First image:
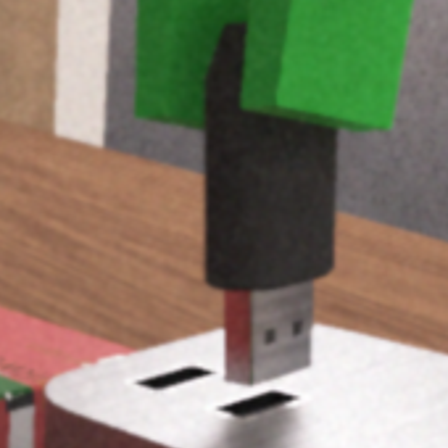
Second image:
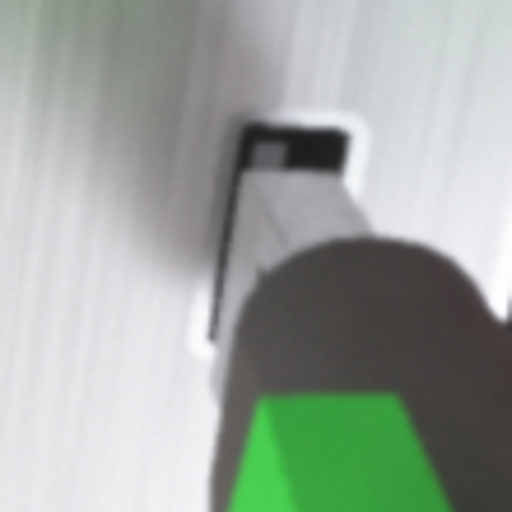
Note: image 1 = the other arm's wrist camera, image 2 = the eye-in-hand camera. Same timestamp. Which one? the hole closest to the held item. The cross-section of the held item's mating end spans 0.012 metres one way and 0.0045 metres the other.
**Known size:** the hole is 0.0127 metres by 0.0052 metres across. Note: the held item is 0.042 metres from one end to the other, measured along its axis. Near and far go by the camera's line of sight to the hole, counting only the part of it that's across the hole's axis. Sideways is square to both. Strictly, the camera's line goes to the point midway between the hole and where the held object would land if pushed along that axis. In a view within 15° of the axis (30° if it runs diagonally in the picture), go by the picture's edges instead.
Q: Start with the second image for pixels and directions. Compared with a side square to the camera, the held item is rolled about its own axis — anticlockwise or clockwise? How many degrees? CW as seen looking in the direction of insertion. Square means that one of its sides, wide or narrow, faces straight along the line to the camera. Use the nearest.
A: Clockwise, 31°
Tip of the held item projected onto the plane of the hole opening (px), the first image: (265, 403)
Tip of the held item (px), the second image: (272, 282)
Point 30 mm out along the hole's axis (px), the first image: (281, 160)
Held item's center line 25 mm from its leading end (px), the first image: (270, 169)
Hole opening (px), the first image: (258, 403)
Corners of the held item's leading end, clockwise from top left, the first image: (222, 382), (283, 363), (313, 368), (251, 388)
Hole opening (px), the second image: (277, 239)
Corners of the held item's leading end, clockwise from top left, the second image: (242, 168), (341, 172), (300, 391), (205, 387)
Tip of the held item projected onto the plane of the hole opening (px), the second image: (261, 247)
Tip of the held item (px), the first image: (268, 375)

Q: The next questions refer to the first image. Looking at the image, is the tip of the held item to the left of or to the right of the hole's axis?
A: Right

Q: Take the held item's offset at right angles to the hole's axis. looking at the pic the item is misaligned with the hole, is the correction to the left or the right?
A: to the left
